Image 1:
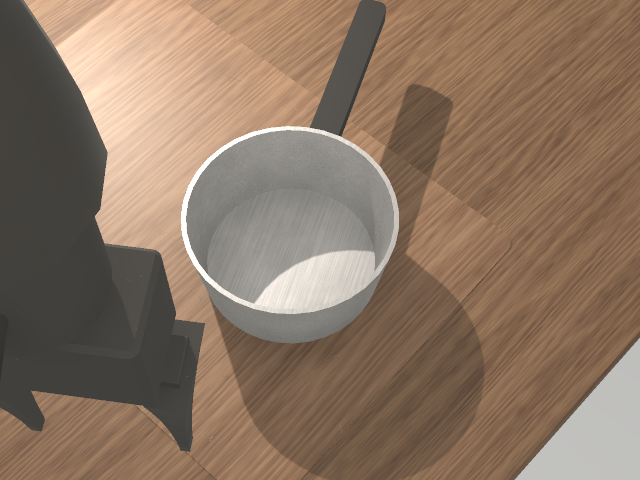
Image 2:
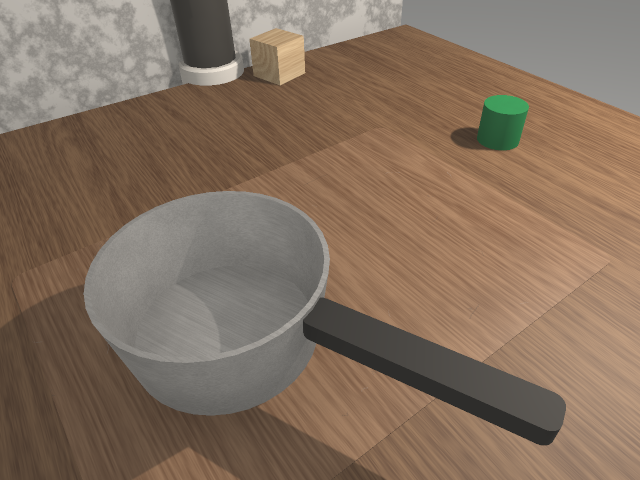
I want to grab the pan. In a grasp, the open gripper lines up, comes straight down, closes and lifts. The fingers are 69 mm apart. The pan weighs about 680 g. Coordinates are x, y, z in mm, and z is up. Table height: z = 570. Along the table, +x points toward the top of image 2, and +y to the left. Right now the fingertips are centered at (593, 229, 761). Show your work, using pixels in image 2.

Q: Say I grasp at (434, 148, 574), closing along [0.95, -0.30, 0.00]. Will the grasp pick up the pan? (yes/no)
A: Open fingertips: (39, 419) and (107, 333)
Their height above the table: 4 mm
Way in: a finger hits the pan at (93, 261).
Answer: no
